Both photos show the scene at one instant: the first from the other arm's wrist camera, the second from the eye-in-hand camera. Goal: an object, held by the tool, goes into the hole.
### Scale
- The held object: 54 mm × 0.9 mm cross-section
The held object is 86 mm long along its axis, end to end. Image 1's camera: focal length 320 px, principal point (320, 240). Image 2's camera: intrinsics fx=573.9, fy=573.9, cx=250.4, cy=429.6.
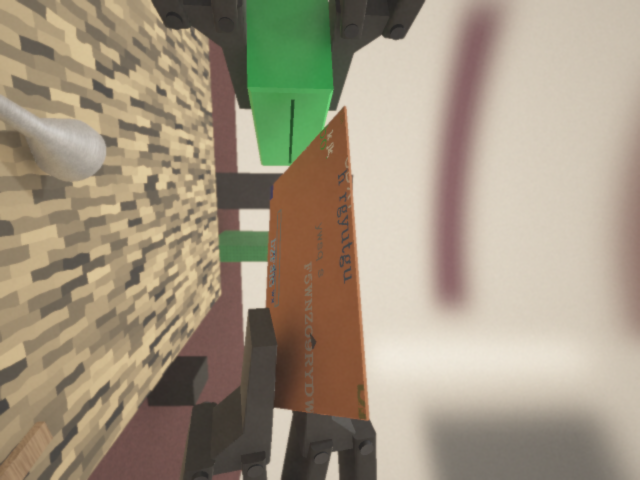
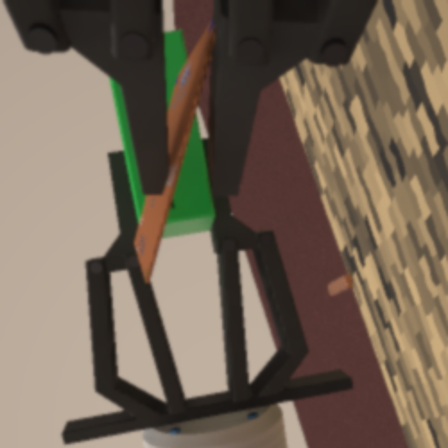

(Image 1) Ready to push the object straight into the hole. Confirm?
No. Tilt the object's rear end 2 degrees right and 14 degrees away from the camera, pivoting on its leading end. Twist it 27 degrees counterclockwise, as seen from its rear end. Shift the object 4 mm left and 15 mm away from the camera. Then slide it straight in.
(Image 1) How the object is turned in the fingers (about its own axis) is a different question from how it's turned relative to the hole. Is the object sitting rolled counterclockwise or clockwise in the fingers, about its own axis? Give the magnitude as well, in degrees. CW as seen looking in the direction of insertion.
Clockwise, 18 degrees
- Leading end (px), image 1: (302, 153)
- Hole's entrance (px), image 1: (291, 137)
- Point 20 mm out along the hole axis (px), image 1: (292, 182)
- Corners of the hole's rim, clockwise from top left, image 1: (290, 101), (294, 101), (291, 162), (288, 162)
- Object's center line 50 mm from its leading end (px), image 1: (302, 282)
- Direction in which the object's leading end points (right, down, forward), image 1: [-0.02, -0.92, 0.39]
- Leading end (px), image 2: (155, 164)
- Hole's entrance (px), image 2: (158, 129)
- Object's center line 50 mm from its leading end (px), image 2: (168, 159)
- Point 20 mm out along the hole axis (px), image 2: (156, 109)
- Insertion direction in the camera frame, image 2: [-0.13, -0.18, 0.97]
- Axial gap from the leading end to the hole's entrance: 14 mm
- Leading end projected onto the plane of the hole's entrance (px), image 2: (157, 174)
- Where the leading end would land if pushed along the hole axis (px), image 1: (300, 119)
